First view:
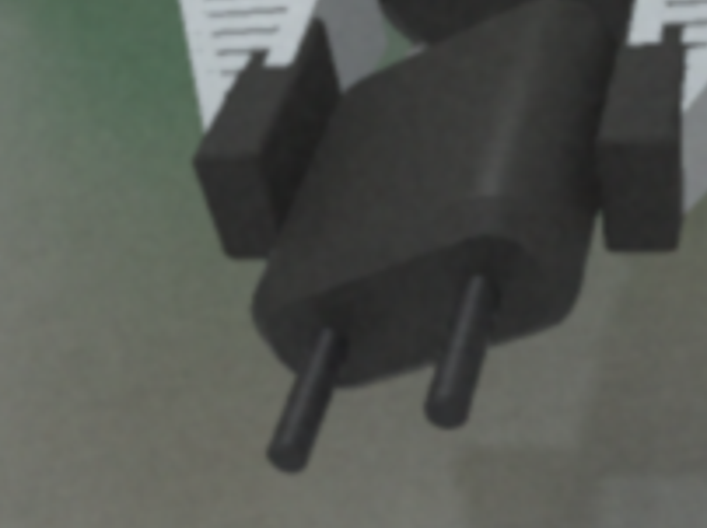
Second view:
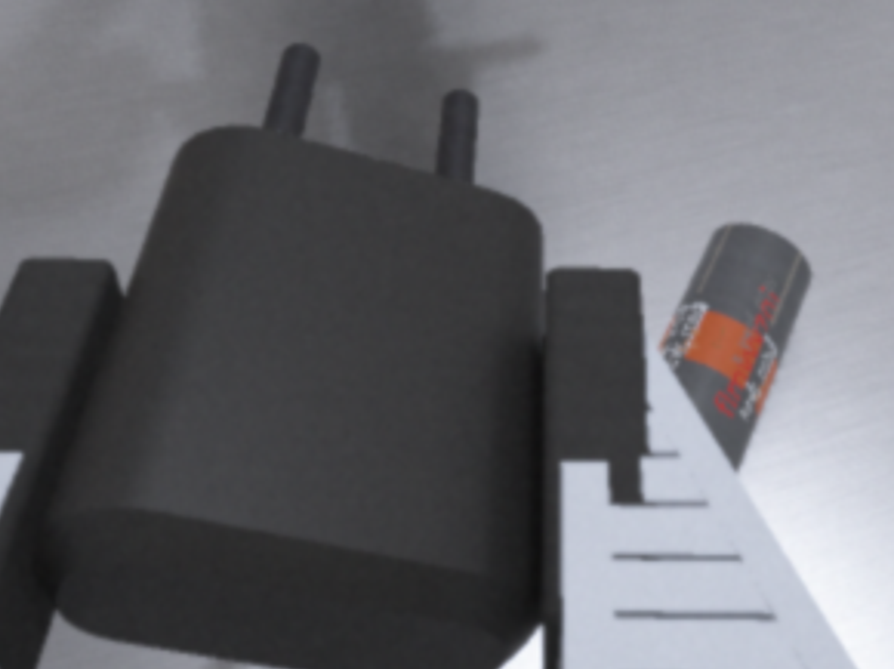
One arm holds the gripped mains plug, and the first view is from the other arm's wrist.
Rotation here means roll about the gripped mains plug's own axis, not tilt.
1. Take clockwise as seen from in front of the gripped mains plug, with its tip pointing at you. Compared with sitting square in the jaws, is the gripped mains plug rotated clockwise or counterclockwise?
Counterclockwise
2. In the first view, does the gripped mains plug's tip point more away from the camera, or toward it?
Toward
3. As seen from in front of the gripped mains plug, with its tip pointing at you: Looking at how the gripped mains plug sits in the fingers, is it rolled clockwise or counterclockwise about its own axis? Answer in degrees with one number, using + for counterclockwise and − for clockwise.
20
